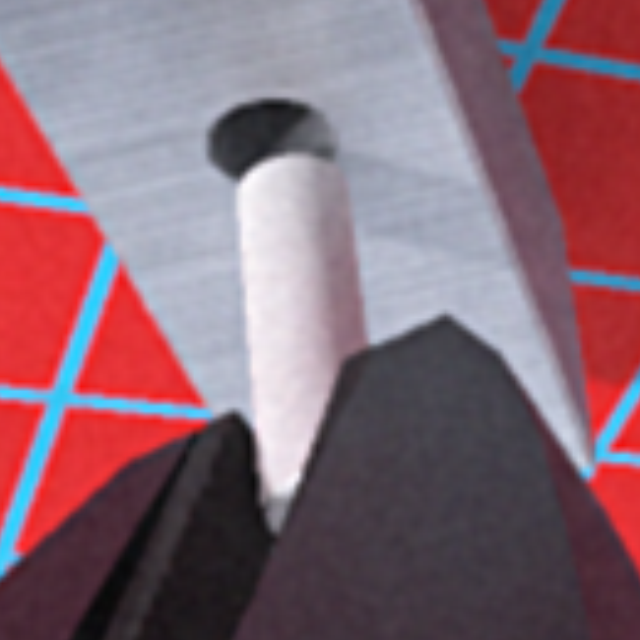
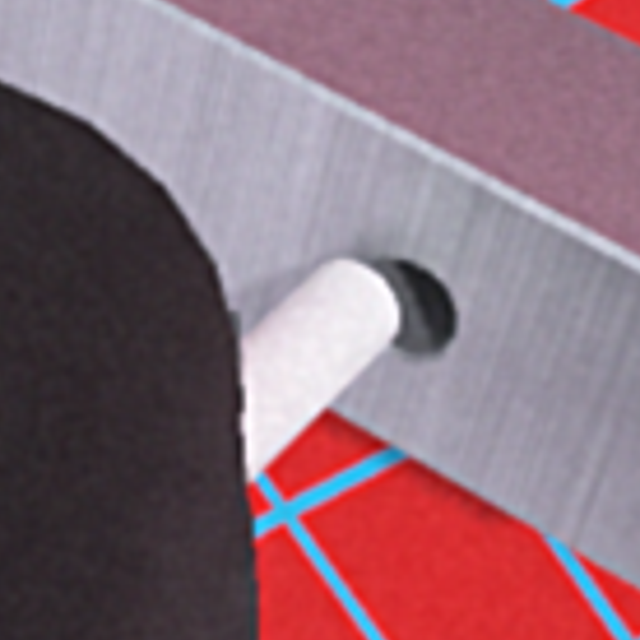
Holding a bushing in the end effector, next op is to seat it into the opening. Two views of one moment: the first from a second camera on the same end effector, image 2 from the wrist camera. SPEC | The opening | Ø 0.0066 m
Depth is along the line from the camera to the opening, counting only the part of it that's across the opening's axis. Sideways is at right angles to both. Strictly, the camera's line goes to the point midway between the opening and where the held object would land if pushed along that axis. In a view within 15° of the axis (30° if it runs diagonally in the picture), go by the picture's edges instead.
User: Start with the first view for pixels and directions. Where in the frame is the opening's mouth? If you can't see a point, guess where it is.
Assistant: [272, 143]

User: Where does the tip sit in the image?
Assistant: [294, 193]

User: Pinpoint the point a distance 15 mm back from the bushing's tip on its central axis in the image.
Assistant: [315, 399]

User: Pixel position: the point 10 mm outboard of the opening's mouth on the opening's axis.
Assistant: [276, 280]

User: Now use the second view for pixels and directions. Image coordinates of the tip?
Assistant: [355, 304]

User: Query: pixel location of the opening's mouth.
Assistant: [407, 310]

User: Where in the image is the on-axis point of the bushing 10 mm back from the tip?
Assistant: [265, 390]

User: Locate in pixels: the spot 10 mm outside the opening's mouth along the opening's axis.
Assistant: [319, 388]

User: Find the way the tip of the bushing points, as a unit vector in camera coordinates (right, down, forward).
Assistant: [0.41, -0.42, 0.81]

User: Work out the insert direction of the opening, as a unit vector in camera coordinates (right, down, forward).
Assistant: [0.41, -0.36, 0.84]

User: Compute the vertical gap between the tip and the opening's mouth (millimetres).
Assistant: 1.5 mm

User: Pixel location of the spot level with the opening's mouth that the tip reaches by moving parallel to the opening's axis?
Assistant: [367, 293]

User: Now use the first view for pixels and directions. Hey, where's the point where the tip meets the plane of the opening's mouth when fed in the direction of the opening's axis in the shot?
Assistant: [293, 174]

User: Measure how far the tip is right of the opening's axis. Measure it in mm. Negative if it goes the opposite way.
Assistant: +1.1

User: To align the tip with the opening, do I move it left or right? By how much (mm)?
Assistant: left, 1.1 mm

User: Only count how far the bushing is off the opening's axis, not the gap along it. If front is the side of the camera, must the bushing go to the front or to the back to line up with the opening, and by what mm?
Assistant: To the front, 2.6 mm.

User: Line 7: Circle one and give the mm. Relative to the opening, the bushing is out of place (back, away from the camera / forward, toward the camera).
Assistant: Back, away from the camera, 2.6 mm

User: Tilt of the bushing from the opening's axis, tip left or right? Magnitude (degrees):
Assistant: left, 2.8 deg

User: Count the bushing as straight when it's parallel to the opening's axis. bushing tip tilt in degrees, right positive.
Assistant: -2.8
